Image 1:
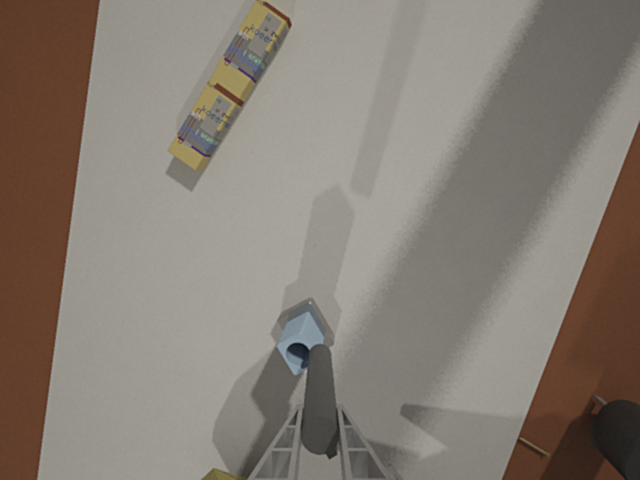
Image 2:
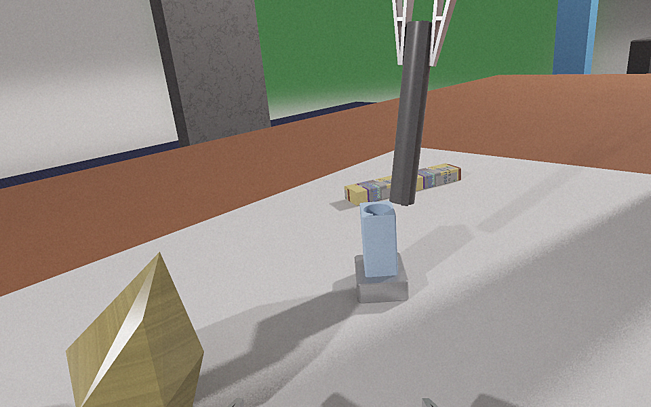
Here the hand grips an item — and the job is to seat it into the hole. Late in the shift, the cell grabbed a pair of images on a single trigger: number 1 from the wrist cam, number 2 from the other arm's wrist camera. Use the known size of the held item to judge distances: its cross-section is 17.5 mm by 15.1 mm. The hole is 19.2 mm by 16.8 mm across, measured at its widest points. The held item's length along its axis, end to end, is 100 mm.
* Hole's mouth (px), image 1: [297, 354]
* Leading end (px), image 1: [320, 355]
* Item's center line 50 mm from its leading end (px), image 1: [320, 384]
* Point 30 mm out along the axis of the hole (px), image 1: [290, 377]
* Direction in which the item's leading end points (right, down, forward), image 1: [0.00, 0.00, 1.00]
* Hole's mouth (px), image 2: [376, 208]
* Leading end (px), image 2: [401, 201]
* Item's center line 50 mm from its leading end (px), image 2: [411, 117]
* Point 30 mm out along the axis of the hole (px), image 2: [374, 161]
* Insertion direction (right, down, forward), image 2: [0.09, 0.94, 0.34]
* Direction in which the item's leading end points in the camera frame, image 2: [-0.07, 0.96, 0.25]
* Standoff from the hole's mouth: 5.4 mm
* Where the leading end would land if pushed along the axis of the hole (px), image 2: [402, 209]
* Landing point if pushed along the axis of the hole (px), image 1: [320, 351]

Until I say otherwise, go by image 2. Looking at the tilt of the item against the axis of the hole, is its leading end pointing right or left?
Left

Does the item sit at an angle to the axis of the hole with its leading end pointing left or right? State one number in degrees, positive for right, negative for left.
-8

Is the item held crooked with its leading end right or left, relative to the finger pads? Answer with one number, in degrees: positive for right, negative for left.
0

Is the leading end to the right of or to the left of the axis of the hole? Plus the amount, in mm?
Right, 15.2 mm

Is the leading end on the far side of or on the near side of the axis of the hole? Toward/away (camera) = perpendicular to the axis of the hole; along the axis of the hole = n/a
Near side

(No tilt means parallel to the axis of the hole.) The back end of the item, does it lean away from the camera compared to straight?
Yes

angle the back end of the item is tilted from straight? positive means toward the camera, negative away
-6°
